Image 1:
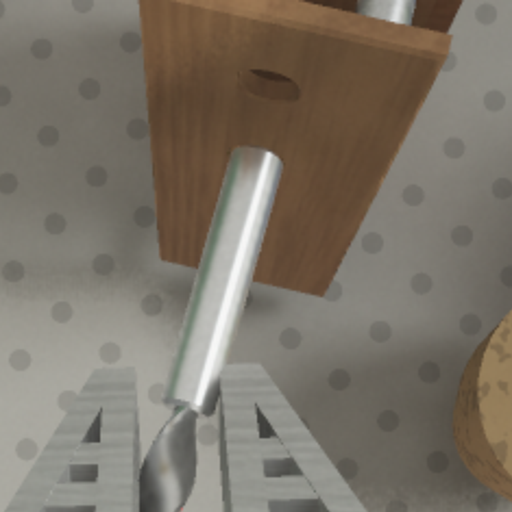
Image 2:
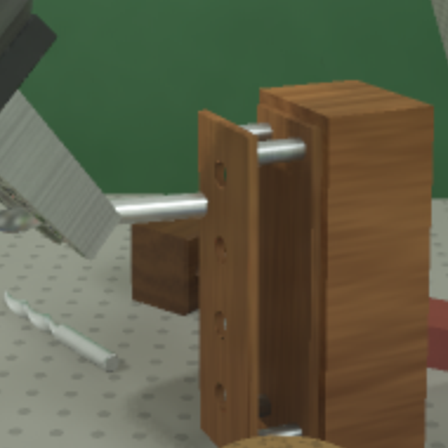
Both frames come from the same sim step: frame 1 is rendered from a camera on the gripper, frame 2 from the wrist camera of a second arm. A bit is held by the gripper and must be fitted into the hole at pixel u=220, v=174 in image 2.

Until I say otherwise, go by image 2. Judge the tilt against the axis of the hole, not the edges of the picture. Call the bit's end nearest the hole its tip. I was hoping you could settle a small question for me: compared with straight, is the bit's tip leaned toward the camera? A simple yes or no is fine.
Yes
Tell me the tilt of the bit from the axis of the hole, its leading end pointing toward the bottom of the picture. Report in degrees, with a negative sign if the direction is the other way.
3
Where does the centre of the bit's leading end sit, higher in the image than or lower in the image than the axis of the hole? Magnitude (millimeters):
Lower, 5.9 mm
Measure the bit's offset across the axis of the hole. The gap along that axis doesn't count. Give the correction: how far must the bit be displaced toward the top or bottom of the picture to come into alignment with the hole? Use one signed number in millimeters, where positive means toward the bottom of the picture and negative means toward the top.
-5.9 mm
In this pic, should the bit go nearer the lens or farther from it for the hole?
Nearer
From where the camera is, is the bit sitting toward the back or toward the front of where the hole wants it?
back
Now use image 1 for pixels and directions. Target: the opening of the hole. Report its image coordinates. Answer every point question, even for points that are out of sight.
[267, 87]
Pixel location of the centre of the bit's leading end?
[258, 155]
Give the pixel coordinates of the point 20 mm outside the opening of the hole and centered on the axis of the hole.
[219, 294]
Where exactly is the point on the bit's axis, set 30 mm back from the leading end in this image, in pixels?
[176, 446]
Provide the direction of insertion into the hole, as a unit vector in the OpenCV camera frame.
[0.23, -0.97, 0.04]
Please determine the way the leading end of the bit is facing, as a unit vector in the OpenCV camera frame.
[0.27, -0.96, 0.08]
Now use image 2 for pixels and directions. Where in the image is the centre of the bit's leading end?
[204, 204]
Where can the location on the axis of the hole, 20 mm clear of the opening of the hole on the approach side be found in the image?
[133, 185]
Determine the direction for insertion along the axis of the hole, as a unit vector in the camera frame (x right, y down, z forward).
[0.92, -0.07, 0.38]
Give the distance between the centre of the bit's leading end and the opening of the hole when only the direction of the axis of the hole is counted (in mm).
4.0 mm
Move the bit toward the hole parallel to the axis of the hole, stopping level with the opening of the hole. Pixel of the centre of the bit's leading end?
[221, 202]
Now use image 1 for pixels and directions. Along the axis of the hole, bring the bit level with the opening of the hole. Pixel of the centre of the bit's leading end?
[267, 116]
